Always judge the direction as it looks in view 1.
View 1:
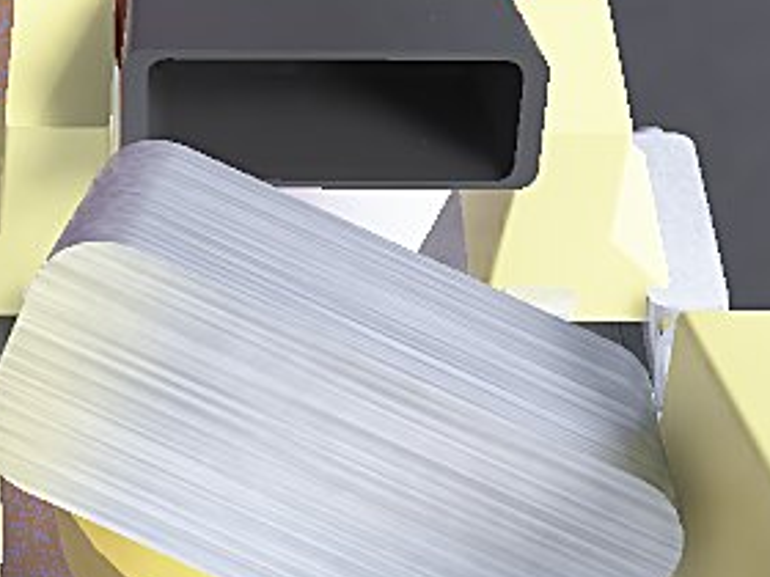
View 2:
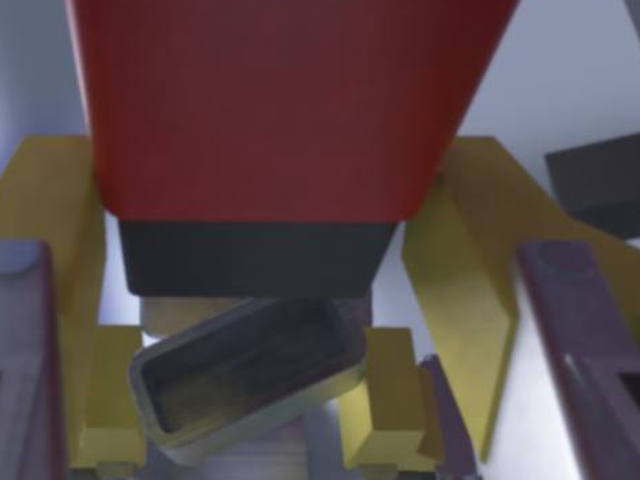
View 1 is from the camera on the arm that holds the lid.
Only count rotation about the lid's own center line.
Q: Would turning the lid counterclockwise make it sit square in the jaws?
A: Yes
